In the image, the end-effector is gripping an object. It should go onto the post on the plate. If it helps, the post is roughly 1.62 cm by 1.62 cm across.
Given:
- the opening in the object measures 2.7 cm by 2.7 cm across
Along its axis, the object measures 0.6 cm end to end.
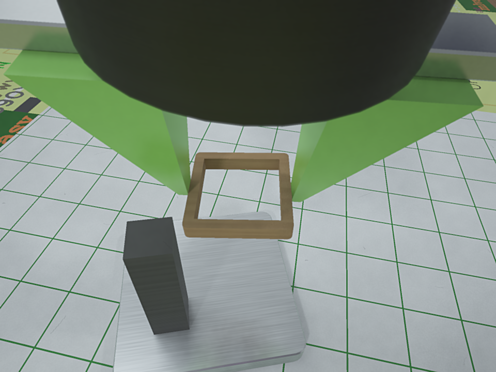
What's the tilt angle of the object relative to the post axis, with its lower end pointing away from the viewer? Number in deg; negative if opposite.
+2

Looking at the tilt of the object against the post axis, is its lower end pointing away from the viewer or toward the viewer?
away

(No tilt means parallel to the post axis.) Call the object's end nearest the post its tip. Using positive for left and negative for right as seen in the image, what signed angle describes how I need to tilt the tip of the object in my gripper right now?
3°

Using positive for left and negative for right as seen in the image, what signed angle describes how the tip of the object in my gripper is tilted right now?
-3°

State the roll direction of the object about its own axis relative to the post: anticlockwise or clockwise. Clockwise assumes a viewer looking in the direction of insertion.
clockwise

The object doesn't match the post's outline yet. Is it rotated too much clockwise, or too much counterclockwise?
It's rotated too much clockwise.

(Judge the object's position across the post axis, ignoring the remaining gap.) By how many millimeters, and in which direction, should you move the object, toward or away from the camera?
2 mm toward the camera

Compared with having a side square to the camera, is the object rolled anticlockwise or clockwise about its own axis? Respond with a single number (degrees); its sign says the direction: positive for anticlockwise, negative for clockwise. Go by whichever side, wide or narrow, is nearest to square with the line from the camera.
-5
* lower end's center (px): (240, 197)
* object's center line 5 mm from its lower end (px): (240, 187)
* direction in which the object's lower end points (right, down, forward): [0.02, 0.67, 0.74]
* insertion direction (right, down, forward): [-0.03, 0.71, 0.71]
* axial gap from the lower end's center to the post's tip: 12 mm
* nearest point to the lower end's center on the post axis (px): (142, 214)
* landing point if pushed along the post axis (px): (239, 219)
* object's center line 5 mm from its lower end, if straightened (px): (240, 187)
